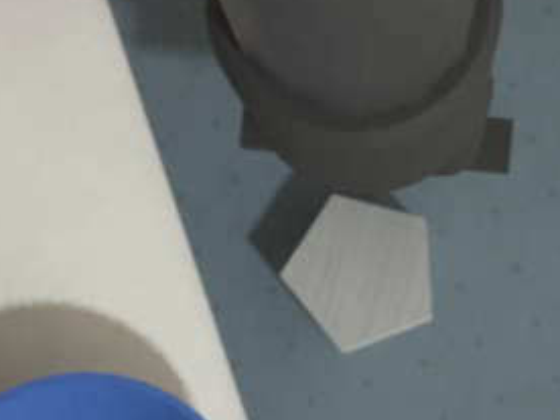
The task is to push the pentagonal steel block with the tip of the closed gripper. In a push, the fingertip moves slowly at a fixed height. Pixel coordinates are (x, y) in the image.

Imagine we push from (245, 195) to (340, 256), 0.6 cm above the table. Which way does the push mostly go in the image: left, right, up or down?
right

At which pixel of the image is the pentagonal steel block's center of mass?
(364, 274)

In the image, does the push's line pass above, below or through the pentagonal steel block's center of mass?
Through it

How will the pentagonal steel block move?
It slides along with almost no turn.
